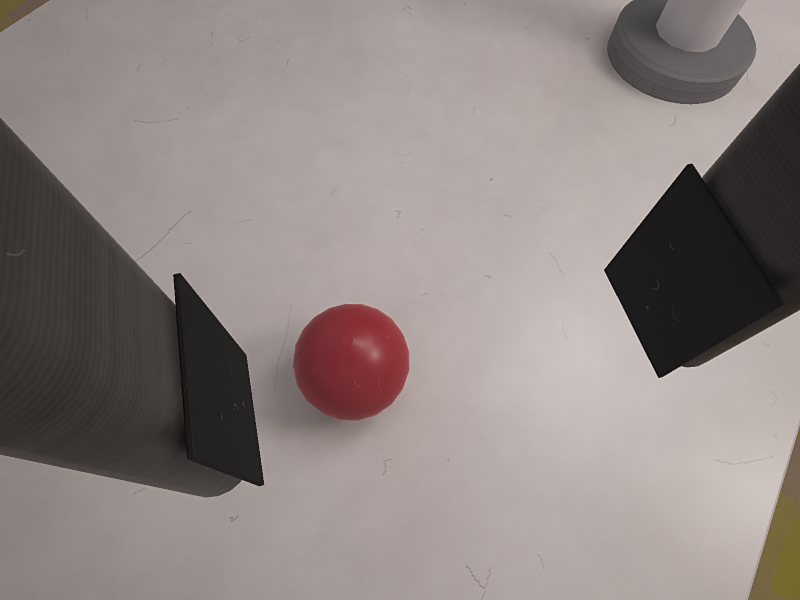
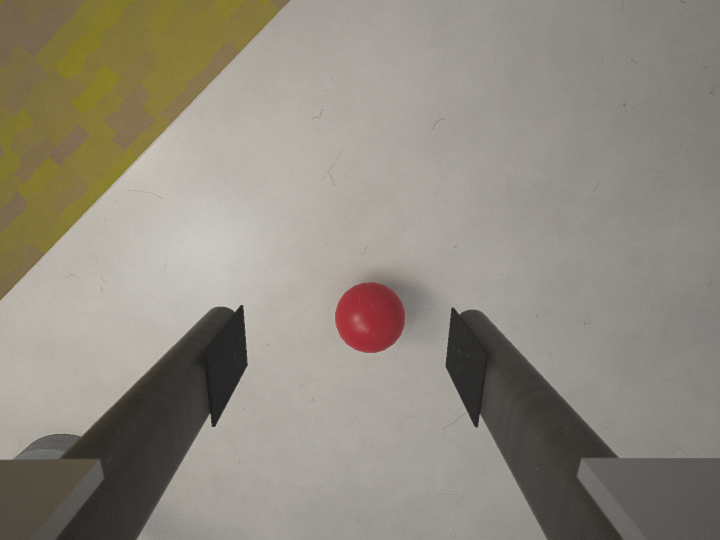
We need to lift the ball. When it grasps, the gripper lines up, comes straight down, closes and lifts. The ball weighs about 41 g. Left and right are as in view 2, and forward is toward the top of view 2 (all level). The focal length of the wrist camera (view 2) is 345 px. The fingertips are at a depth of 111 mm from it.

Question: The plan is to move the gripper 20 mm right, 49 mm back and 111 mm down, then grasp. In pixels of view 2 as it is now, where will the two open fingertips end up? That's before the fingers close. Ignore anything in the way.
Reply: [331, 325] and [428, 326]

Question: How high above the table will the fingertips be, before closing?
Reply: 43 mm

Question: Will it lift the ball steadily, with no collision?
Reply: No

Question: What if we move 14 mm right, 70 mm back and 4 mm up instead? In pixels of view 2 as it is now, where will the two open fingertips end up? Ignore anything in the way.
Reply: [299, 513] and [475, 512]

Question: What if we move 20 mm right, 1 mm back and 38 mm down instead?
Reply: [319, 295] and [469, 297]
